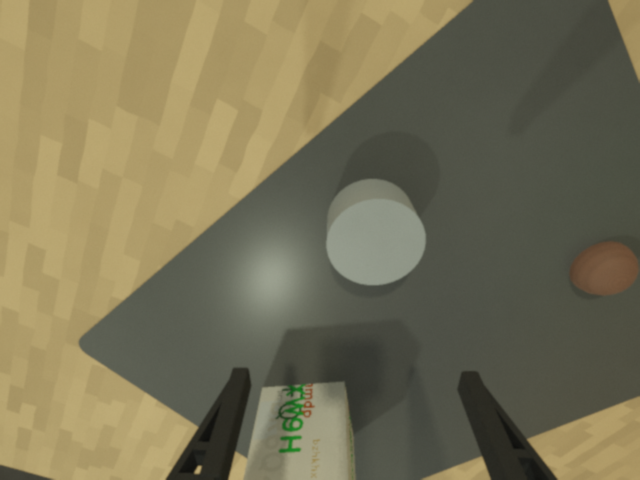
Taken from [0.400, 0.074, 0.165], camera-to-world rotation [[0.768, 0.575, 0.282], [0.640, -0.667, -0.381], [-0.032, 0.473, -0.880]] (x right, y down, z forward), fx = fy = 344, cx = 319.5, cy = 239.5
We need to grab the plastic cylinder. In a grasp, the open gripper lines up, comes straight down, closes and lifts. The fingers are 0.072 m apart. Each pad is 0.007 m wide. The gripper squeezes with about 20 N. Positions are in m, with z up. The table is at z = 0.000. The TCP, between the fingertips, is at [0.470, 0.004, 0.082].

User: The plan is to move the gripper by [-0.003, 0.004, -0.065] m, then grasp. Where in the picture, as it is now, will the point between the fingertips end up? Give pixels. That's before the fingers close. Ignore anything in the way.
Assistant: [348, 265]

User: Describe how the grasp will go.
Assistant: A finger catches its edge, and pushes it aside.

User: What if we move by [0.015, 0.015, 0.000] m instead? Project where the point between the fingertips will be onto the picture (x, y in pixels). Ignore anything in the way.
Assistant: [415, 376]

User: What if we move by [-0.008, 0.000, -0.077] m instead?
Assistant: [335, 252]

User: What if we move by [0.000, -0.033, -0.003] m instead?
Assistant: [296, 415]

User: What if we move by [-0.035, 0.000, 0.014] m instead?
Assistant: [263, 362]
